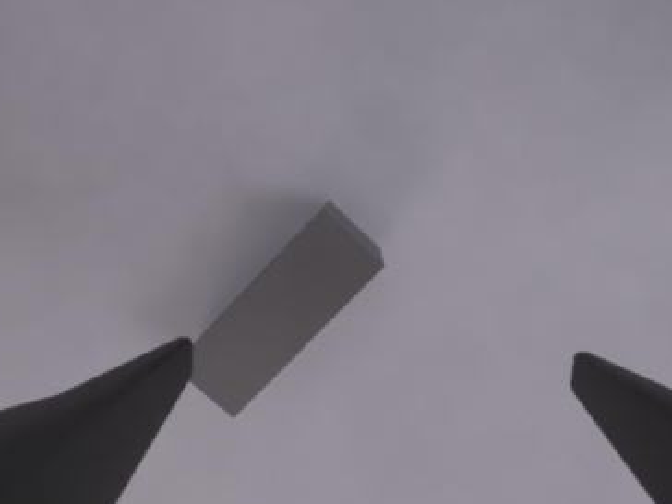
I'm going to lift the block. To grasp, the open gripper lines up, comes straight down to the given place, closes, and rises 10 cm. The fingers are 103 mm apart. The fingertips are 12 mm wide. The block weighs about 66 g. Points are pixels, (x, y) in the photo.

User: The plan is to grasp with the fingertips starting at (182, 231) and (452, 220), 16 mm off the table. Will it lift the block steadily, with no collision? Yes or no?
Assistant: No
